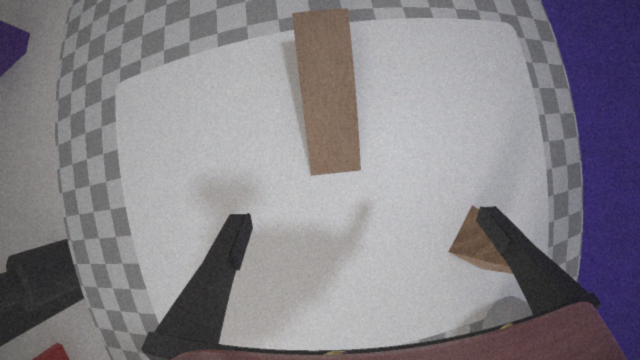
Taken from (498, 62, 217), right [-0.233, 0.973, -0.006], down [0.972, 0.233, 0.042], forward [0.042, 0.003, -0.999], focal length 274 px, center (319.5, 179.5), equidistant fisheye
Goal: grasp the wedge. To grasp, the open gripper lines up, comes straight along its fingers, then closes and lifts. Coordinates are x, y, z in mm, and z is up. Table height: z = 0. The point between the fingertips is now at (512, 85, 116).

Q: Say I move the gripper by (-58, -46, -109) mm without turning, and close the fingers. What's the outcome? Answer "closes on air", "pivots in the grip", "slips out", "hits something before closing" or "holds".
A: holds

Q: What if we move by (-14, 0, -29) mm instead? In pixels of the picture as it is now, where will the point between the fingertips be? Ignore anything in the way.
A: (368, 180)

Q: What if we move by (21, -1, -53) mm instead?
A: (345, 237)

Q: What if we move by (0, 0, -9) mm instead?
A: (368, 214)

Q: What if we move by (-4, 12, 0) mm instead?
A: (404, 214)

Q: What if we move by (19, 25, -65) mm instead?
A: (383, 237)

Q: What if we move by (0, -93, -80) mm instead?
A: (219, 165)

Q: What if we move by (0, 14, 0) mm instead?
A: (406, 226)

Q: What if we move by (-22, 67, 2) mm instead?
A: (522, 199)
